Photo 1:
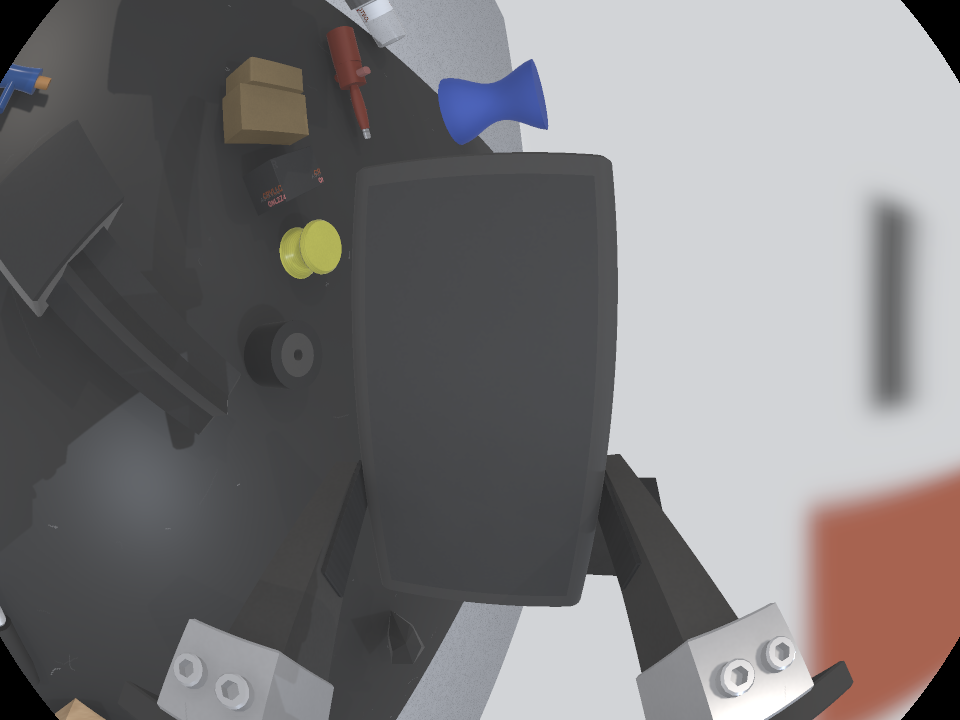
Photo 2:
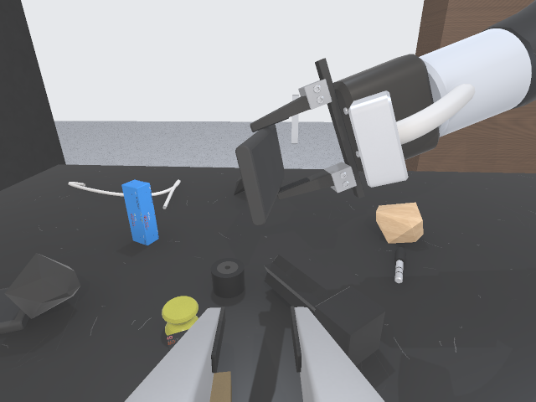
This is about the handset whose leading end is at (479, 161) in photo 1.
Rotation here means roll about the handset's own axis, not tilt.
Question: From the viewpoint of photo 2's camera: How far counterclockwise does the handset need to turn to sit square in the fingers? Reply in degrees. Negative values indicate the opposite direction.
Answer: 8
